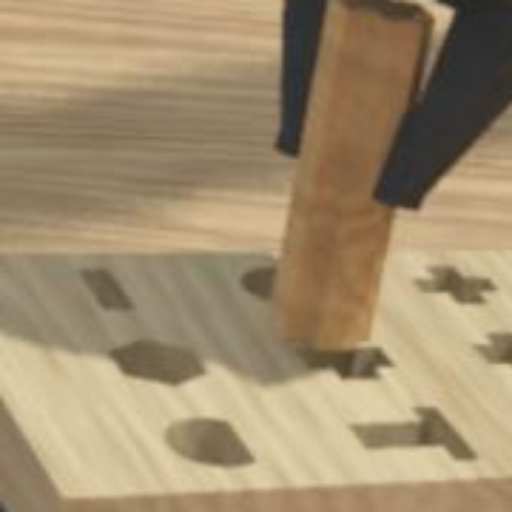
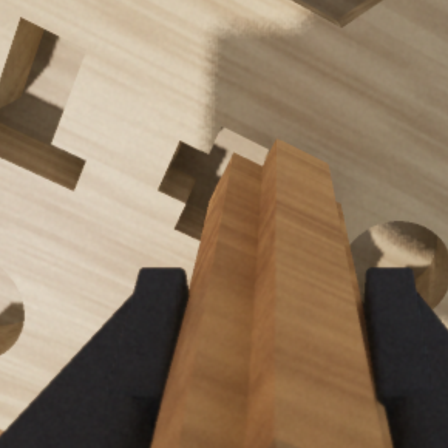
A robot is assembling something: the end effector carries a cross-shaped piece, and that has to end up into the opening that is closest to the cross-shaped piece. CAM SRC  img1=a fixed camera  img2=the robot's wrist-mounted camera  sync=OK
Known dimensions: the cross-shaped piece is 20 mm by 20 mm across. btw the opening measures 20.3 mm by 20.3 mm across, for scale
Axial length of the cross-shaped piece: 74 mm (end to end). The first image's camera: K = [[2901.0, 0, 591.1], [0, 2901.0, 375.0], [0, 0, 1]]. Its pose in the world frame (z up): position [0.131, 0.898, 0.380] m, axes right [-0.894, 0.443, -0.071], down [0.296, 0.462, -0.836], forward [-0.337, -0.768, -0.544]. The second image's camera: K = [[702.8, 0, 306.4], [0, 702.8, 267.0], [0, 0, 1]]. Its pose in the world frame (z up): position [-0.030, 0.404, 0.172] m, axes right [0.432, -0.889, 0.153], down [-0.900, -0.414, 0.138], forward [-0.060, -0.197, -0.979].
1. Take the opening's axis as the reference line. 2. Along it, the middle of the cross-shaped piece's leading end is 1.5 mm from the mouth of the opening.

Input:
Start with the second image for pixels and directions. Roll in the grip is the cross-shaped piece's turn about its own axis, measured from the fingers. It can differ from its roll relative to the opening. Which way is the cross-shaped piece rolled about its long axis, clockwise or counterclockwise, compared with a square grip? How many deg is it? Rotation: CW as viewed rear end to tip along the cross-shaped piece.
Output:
28° clockwise
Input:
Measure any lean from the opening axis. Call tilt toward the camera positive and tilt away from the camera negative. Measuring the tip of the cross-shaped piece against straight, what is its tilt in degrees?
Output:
+3°
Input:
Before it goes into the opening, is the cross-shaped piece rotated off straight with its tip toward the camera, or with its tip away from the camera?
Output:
It's rotated with its tip toward the camera.
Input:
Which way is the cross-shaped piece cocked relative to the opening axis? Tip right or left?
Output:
left
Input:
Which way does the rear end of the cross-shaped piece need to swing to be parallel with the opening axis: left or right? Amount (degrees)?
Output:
2° left
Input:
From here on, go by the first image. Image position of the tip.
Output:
(317, 333)
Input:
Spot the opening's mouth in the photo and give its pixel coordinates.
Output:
(344, 357)
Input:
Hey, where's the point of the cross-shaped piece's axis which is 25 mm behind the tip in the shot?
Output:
(339, 225)
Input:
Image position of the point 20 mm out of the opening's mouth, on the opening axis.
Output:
(360, 273)
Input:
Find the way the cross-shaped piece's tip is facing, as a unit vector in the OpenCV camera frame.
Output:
[-0.22, 0.91, 0.36]
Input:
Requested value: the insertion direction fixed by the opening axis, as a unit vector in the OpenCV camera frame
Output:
[-0.21, 0.89, 0.41]
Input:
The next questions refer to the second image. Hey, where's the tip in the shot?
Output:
(275, 200)
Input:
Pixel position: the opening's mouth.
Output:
(223, 191)
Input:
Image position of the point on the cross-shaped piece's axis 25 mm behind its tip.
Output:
(274, 266)
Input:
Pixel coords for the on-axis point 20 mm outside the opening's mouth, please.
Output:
(210, 234)
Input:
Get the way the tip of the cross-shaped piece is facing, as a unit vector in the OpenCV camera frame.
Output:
[-0.04, -0.45, 0.89]
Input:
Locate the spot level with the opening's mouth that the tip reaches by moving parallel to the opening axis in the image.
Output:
(275, 197)
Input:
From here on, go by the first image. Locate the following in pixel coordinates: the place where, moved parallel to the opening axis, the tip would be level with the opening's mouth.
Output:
(316, 340)
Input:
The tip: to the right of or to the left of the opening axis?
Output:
left
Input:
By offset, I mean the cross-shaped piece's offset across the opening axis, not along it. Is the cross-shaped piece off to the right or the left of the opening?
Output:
It's off to the left.
